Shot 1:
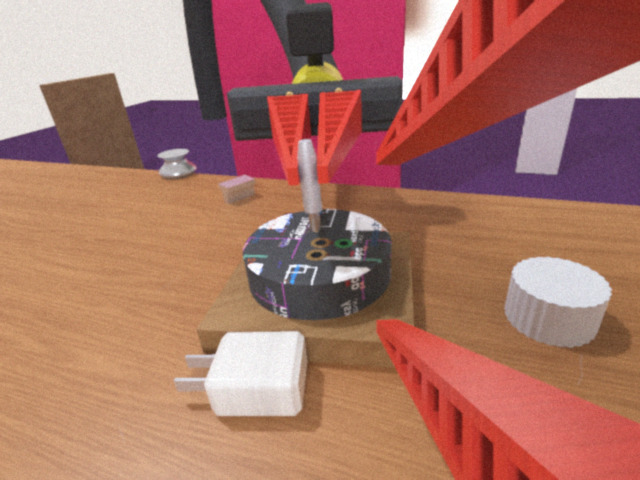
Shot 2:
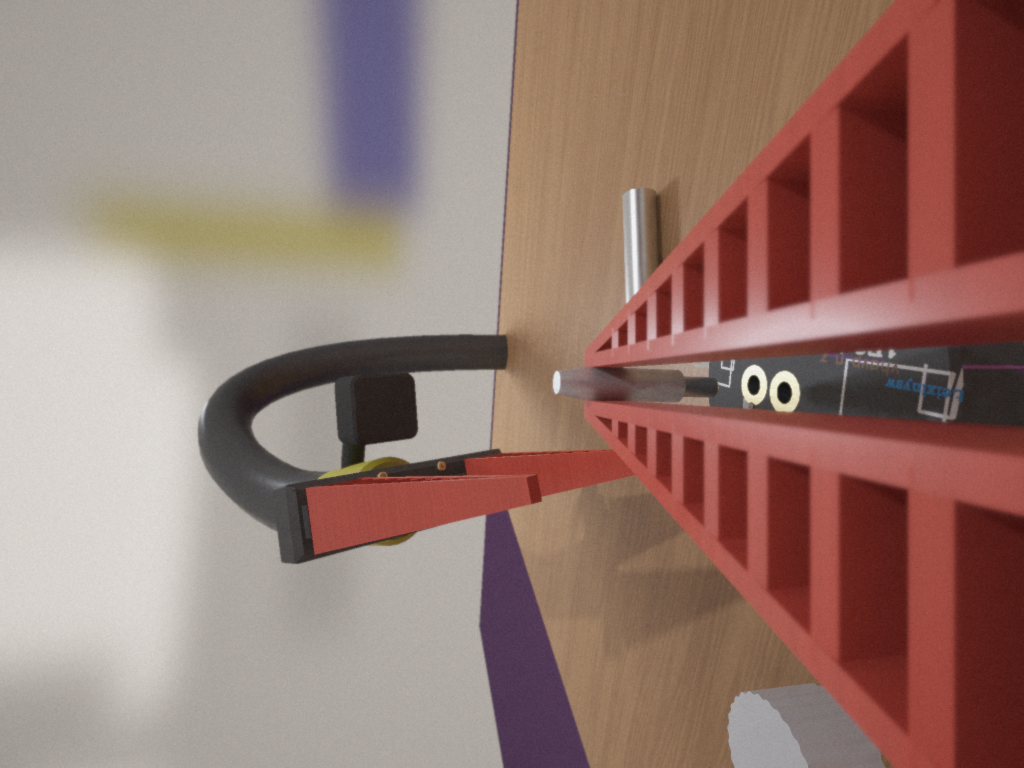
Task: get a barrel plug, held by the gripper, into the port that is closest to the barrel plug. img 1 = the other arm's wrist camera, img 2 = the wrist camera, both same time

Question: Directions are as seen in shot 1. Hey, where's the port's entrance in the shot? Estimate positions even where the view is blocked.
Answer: (316,254)
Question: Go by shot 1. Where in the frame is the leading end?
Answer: (315,230)
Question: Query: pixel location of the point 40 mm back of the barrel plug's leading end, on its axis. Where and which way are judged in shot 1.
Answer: (305,149)
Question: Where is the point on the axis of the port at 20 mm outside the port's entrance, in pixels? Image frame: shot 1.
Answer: (313,218)
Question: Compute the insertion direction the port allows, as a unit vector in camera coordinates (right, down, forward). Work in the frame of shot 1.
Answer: [0.07, 0.87, 0.49]
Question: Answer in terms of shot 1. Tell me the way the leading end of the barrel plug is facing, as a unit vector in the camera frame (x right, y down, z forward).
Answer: [0.10, 0.88, 0.47]
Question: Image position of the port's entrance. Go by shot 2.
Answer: (753,385)
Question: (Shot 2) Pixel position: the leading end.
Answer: (714,387)
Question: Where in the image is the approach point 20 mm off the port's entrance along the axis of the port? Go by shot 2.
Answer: (686,385)
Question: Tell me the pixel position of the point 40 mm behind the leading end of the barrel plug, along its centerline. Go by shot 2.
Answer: (570,382)
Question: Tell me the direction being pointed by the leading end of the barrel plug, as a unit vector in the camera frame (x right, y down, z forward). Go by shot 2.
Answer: [0.98, 0.03, 0.22]
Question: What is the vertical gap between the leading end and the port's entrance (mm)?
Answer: 12.8 mm
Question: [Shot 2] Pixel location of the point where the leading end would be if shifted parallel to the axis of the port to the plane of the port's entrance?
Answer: (757,387)
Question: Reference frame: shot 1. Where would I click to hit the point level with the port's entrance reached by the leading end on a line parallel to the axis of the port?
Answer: (317,253)
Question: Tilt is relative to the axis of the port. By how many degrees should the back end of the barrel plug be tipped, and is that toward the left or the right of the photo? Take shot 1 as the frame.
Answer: 2°, toward the right.
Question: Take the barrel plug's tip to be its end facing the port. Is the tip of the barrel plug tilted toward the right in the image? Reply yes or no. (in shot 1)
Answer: yes
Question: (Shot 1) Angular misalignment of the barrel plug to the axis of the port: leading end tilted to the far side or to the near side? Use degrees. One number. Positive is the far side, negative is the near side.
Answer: -1
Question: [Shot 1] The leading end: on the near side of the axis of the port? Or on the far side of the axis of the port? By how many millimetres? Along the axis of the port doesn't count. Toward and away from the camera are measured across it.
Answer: Far side, 1.6 mm
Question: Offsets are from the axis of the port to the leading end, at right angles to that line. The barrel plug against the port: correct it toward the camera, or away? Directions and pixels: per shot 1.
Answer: toward the camera
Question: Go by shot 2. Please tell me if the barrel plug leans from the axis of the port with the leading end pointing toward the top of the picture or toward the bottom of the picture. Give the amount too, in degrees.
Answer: Down, 2°
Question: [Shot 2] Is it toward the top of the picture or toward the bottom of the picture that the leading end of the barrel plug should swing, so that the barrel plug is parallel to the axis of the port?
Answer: Up
